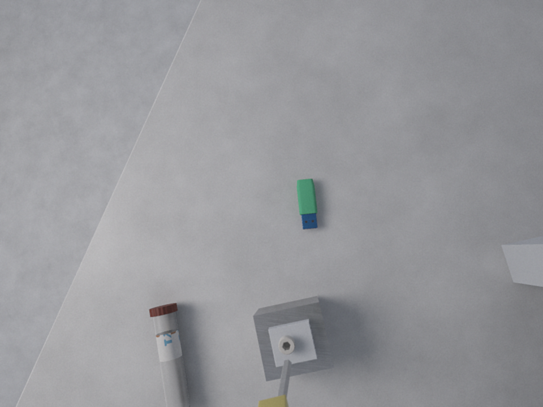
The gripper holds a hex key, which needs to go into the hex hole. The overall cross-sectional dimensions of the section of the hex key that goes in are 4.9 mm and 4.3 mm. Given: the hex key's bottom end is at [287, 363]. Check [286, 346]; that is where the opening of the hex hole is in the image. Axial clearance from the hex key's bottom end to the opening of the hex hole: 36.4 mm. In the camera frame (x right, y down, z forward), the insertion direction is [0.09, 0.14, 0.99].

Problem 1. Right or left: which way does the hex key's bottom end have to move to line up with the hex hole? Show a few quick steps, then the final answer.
Tip at [287, 363], hex hole at [286, 346]
Gap along the axis ≈ 36.4 mm
Pushed straight in, it lands at [289, 346]
Its miss has a component of 3.2 px right
Scale that way ≈ 1.51 px/mm
Offset = 3.2 / 1.51 = 2.1 mm
=> left

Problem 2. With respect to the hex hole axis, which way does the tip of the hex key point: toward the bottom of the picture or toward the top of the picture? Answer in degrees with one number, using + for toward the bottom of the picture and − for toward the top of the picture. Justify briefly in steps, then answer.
Tip at [287, 363]
30 mm back along its center line: [282, 394]
If it were straight, that would be at [284, 382]
The difference has a component of 12.0 px toward the bottom of the picture
At about 2.22 px/mm, that's 12.0 / 2.22 = 5.4 mm
Its rear end leans asin(5.4 / 30) = 10° that way, so its tip points toward the top of the picture
=> -10

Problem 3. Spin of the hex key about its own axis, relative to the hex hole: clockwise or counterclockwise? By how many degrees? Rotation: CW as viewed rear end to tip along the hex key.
Unclear from this view: somewhere between 15° clockwise and 17° counterclockwise. A closer look or another angle would help.
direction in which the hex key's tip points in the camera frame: [0.13, -0.04, 0.99]
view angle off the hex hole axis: 15°
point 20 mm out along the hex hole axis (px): [285, 354]
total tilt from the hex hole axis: 11°
